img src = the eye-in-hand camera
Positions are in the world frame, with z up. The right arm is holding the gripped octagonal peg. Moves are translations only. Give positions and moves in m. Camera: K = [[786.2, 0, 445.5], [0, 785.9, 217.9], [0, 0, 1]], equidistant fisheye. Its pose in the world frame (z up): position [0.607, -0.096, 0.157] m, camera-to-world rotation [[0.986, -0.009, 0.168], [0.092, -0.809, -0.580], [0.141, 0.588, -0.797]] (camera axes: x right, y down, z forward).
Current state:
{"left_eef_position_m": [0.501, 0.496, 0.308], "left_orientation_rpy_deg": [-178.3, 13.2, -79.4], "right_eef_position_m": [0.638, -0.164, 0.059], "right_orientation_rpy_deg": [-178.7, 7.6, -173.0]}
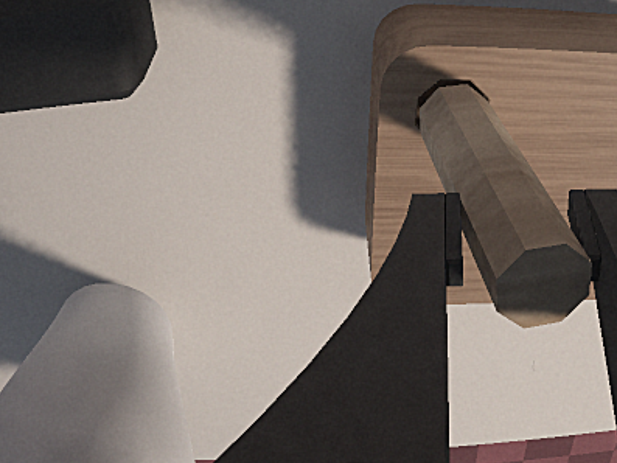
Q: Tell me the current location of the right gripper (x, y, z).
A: [0.638, -0.164, 0.059]

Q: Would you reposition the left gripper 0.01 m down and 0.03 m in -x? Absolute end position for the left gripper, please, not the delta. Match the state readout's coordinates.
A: [0.471, 0.496, 0.298]

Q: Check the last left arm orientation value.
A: [-178.3, 13.2, -79.4]
